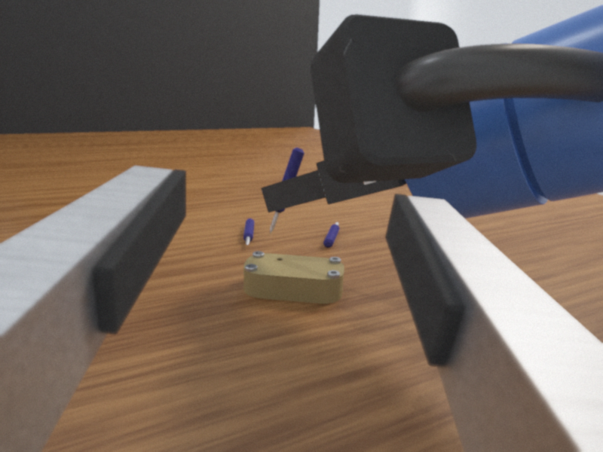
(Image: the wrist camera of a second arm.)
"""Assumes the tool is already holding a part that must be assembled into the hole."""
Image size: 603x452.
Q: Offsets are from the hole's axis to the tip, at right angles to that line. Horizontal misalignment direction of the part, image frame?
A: left

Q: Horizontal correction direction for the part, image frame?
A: right

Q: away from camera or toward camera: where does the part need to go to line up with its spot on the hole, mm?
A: toward camera, 4.9 mm

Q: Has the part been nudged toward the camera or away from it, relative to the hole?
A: Away from it

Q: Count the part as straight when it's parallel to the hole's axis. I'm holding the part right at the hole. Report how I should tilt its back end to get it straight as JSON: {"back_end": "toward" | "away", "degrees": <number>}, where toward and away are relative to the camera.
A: {"back_end": "toward", "degrees": 8}

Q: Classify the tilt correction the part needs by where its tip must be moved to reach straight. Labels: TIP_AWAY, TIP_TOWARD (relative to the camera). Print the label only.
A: TIP_AWAY

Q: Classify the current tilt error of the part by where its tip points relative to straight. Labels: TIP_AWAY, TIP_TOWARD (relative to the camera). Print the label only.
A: TIP_TOWARD

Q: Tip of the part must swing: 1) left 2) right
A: 2

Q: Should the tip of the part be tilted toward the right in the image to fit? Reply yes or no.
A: yes
